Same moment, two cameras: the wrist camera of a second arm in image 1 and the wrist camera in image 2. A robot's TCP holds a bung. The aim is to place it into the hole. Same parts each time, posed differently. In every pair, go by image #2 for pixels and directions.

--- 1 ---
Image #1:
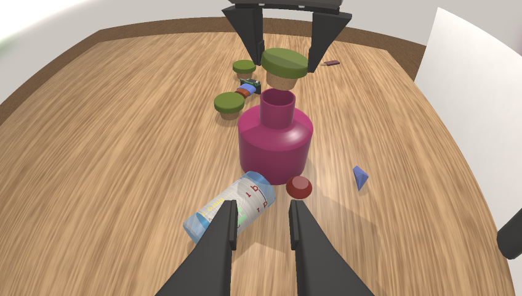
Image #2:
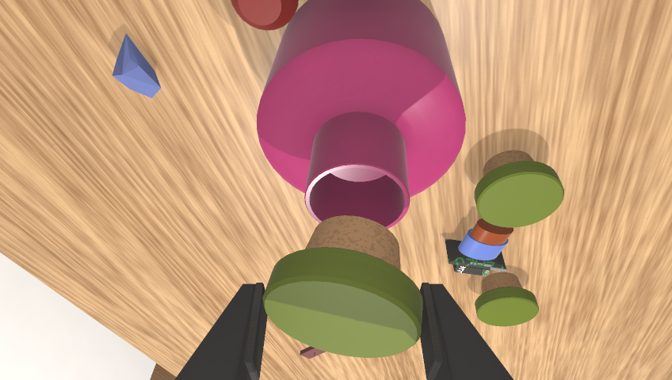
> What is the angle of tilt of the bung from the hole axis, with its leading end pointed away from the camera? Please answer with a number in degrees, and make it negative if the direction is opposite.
0

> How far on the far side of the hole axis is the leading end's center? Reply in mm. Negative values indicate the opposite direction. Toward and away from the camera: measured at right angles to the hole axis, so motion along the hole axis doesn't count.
+6

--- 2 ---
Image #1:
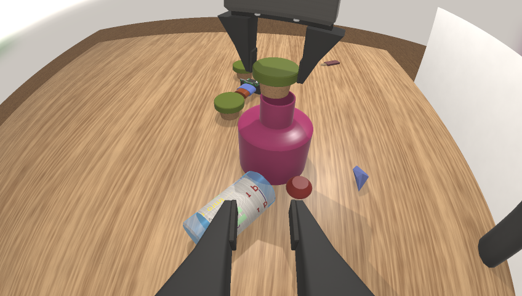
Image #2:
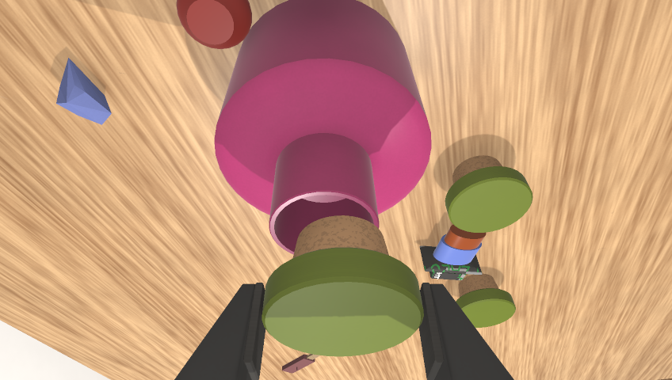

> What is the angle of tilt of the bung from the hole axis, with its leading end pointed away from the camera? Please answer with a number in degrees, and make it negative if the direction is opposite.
+1

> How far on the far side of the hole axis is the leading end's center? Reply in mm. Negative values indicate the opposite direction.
+4
